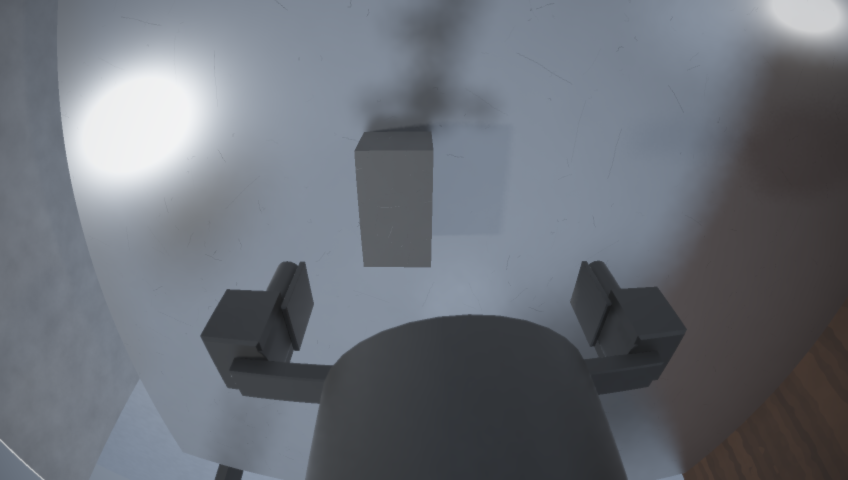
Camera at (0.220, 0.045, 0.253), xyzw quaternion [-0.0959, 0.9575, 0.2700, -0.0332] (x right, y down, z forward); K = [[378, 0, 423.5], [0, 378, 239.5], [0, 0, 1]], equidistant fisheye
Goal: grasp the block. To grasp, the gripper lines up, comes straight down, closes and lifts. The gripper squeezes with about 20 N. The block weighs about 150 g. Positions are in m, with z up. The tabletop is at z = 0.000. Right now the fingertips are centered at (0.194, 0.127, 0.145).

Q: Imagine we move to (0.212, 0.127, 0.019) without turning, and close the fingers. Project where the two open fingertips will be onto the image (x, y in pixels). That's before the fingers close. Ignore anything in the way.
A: (329, 159) and (482, 159)

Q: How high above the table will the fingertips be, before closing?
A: 0.019 m

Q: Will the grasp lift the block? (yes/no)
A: yes
